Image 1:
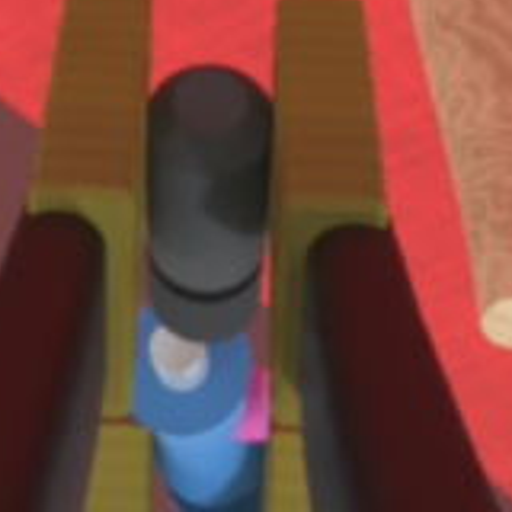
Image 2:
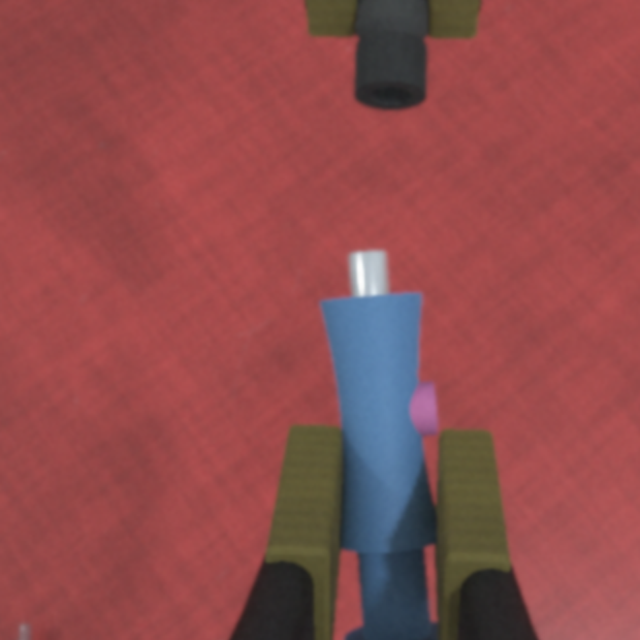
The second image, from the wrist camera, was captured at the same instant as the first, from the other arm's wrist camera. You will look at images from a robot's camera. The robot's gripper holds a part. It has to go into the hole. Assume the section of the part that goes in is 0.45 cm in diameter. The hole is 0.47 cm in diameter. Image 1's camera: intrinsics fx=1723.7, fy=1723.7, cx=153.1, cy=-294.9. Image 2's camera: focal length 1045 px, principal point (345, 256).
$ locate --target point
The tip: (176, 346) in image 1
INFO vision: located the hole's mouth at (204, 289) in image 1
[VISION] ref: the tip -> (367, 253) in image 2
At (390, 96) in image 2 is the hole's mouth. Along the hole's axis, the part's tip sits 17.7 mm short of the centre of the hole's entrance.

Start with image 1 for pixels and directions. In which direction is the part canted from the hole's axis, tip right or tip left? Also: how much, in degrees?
6° left

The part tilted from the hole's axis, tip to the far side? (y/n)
No

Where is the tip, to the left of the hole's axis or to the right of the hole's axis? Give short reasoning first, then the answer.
Tip at (176, 346), hole at (204, 289)
Gap along the axis ≈ 17.7 mm
Pushed straight in, it lands at (176, 238)
Its miss has a component of 28.7 px left
Scale that way ≈ 13.45 px/mm
Offset = 28.7 / 13.45 = 2.1 mm
So: Left

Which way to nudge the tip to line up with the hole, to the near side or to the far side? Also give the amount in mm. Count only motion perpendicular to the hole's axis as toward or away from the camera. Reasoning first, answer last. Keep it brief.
Image 1: tip at (176, 346), hole at (204, 289)
Image 2: tip at (367, 253), hole at (390, 96)
Let g be the gap along the axis, d the offset away from image 1's camera, and s the offset to the right in image 1
s ≈ -2.1 mm
In image 1 it looks 4.5 mm out along the axis: 0.46 g - 0.89 d - 0.02 s = 4.5
In image 2 it looks 17.8 mm out along the axis: 0.92 g + 0.4 d = 17.8
Solving: g = 17.6 mm, d = 4.1 mm
So: 4.1 mm to the near side
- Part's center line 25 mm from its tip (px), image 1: (204, 421)
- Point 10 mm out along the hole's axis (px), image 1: (202, 351)
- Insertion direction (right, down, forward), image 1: [-0.01, -0.72, -0.70]
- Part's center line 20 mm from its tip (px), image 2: (381, 429)
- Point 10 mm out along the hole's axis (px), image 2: (388, 178)
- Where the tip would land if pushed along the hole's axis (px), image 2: (371, 109)

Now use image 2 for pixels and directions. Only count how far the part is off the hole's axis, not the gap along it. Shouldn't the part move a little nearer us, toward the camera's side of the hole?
Yes

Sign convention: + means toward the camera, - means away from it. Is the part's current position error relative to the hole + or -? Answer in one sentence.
The error is -.
